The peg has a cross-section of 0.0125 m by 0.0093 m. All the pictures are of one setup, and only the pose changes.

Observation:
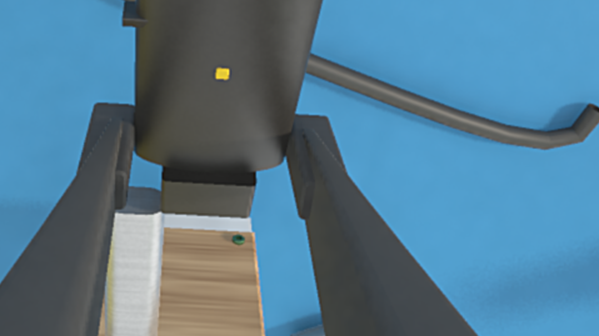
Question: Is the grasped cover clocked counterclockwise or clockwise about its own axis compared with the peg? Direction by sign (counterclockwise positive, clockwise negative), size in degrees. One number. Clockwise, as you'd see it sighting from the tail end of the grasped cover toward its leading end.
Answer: 0

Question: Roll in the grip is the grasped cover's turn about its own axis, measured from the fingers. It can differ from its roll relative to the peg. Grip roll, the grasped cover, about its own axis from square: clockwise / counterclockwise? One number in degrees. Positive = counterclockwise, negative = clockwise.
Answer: 0

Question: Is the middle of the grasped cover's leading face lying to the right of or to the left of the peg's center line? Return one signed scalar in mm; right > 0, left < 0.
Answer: 14.3

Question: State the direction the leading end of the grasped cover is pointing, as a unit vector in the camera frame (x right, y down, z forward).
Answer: [-0.06, 0.68, 0.73]

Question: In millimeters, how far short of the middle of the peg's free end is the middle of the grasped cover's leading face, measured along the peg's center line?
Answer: 2.6 mm

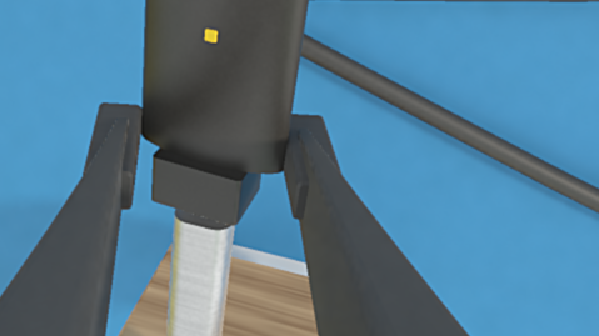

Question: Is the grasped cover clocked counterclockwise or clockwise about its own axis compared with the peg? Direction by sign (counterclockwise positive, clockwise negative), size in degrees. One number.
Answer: -5

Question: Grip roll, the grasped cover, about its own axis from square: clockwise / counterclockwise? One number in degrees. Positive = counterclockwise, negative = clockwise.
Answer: -23

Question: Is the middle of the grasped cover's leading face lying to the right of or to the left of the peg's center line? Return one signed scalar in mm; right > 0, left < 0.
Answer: -0.1

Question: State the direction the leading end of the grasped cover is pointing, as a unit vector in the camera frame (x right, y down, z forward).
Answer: [-0.06, 0.86, 0.51]

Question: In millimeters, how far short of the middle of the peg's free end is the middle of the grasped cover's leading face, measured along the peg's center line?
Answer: 4.9 mm

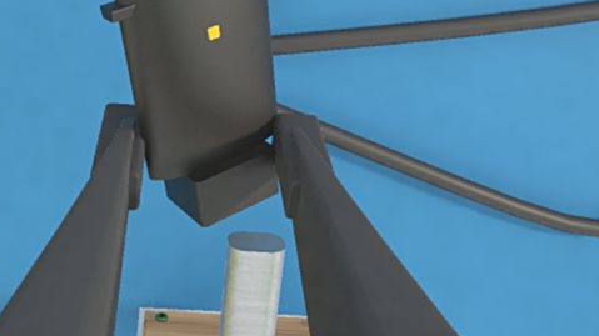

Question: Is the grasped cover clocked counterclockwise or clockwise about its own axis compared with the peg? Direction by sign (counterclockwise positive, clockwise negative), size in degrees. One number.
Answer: 30

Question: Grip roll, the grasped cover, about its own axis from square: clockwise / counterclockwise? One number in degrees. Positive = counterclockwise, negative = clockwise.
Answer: 31

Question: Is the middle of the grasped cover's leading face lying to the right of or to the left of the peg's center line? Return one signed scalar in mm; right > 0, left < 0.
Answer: -8.1

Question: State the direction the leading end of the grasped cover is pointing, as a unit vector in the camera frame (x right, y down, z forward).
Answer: [0.14, 0.87, 0.48]

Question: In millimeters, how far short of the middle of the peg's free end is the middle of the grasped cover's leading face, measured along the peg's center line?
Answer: 13.3 mm

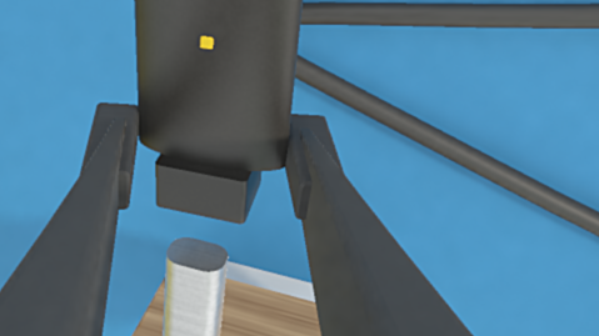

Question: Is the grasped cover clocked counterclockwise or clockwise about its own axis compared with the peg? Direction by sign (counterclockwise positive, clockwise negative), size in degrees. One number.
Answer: 1

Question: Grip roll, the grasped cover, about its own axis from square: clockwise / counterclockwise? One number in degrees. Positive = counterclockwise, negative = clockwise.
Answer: -17

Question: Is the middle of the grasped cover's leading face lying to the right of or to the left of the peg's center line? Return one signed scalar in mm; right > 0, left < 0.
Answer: 1.6

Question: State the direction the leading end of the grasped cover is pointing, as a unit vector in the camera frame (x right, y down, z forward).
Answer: [-0.01, 0.83, 0.55]

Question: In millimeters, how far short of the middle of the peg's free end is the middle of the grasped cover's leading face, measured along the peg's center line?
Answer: 11.5 mm

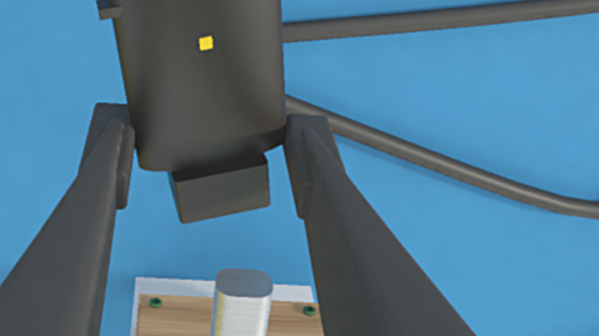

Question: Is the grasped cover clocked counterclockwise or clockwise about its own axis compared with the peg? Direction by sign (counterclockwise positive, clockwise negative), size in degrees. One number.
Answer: 11

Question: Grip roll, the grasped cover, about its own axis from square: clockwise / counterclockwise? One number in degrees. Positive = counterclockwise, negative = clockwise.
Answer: 11

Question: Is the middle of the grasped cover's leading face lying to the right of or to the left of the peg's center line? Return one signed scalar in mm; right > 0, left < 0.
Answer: -7.6

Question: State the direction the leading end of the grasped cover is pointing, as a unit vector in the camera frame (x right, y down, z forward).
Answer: [0.11, 0.83, 0.55]

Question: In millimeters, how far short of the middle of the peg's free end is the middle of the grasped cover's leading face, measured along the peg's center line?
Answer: 21.4 mm

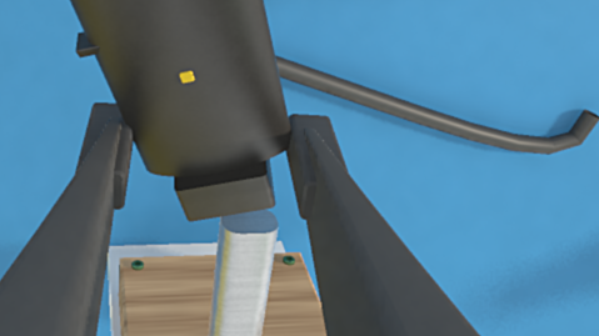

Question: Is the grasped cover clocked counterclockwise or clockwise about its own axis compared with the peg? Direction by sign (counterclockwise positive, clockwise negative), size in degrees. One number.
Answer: -8

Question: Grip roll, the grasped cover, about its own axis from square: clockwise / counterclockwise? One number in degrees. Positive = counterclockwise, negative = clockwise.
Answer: 3

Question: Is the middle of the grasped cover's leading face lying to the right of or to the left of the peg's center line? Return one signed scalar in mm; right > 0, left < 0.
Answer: -5.2

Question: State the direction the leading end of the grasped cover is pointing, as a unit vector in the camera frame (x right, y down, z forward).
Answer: [0.24, 0.66, 0.71]

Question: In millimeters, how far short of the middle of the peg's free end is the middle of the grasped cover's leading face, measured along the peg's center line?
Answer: 10.0 mm

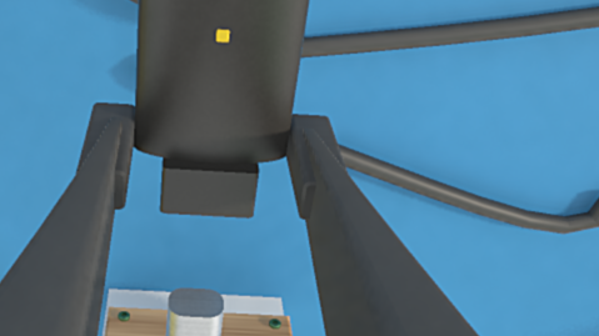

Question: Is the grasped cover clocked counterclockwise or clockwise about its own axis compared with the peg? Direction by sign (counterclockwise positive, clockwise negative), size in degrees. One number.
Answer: 0

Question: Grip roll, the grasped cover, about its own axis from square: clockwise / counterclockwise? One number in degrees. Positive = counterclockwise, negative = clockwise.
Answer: 0

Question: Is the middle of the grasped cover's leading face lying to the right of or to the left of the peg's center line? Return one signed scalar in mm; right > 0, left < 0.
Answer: 0.0

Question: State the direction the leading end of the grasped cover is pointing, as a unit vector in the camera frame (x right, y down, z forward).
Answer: [-0.06, 0.87, 0.49]

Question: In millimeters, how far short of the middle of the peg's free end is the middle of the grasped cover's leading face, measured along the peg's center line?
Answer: 29.0 mm

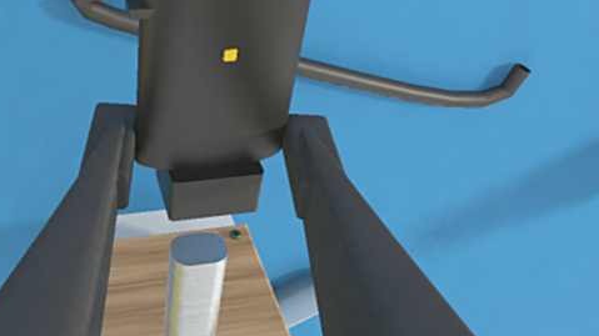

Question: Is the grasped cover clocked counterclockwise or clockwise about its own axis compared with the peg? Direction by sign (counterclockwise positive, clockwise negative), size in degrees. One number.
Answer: 0

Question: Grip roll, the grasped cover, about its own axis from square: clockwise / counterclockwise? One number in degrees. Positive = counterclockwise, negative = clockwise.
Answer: 14

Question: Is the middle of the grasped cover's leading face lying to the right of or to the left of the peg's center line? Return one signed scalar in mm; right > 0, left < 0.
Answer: 0.0

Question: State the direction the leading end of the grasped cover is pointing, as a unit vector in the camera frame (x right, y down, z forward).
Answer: [-0.07, 0.77, 0.63]

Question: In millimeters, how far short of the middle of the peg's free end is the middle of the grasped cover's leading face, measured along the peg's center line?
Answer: 17.2 mm
